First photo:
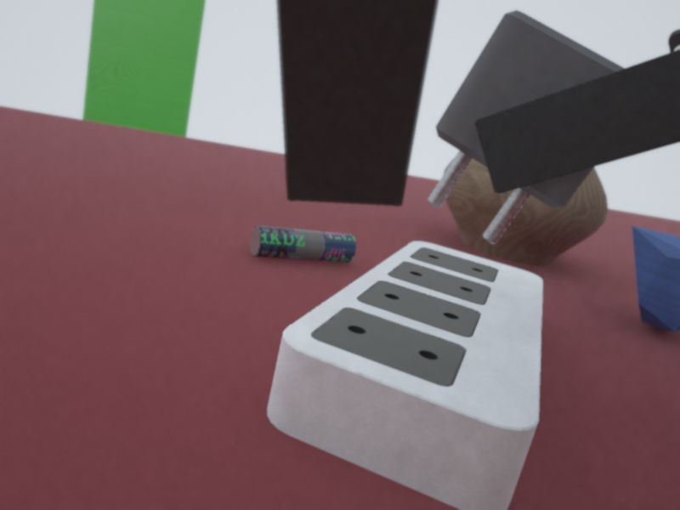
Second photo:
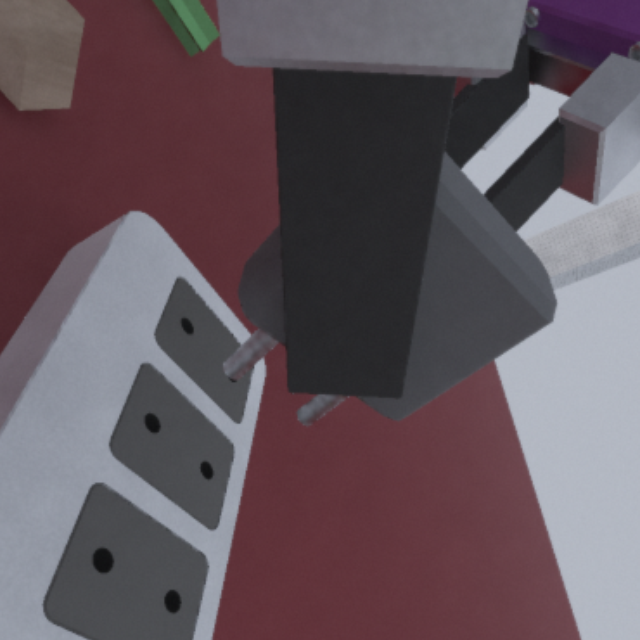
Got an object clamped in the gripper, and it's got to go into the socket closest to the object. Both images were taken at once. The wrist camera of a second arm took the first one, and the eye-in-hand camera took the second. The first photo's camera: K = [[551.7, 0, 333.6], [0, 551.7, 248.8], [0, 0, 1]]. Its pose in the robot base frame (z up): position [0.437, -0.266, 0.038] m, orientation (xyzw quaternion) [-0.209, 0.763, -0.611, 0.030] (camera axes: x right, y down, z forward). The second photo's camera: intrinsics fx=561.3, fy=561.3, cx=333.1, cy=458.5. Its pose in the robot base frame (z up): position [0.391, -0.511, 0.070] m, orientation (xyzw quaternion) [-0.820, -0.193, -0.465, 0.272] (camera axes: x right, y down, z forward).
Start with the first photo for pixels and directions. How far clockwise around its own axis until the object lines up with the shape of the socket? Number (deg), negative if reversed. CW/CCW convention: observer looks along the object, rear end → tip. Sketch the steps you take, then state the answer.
Across its tip, its midline runs from (427, 200) to (494, 244)
Matched to the socket, that would run from (427, 200) to (494, 244)
So it's rolled about 0°
=> 0

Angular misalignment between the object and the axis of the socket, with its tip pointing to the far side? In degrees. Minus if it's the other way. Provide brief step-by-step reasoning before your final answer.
If it were straight, the object would be seen about 81° from end-on
It's seen about 79° from end-on
Its rear end leans 81 - 79 = 2° to the near side, so its tip points to the far side
=> 2

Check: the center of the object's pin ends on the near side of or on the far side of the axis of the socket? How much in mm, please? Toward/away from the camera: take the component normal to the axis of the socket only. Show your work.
The first photo: tip at (460, 222), socket at (420, 306)
The second photo: tip at (268, 396), socket at (181, 447)
Let g be the gap along the axis, d the offset away from the first photo's camera, and s the offset to the right in the first photo
s ≈ 4.7 mm
In the first photo it looks 26.7 mm out along the axis: 0.95 g + 0.31 d = 26.7
In the second photo it looks -3.9 mm across the axis (down is positive): 0.72 d - 0.69 s = -3.9
Solving: g = 28.4 mm, d = -0.9 mm
=> Near side, 0.9 mm

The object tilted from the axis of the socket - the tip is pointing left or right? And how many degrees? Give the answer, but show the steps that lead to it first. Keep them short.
Tip at (460, 222)
50 mm back along its center line: (567, 64)
If it were straight, that would be at (510, 44)
The difference has a component of 60.4 px right
At about 3.91 px/mm, that's 60.4 / 3.91 = 15.4 mm
Its rear end leans asin(15.4 / 50) = 18° that way, so its tip points left
=> Left, 18°
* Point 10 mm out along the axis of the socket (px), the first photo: (429, 275)
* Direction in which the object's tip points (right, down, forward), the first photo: [-0.48, 0.81, 0.35]
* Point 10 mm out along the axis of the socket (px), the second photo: (214, 435)
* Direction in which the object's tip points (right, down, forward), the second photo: [-0.67, 0.44, 0.60]
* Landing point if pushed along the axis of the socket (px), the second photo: (167, 434)
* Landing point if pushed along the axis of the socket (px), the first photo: (435, 311)

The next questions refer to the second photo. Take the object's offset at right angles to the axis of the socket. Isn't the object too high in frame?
Yes

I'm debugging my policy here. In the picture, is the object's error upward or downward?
Upward
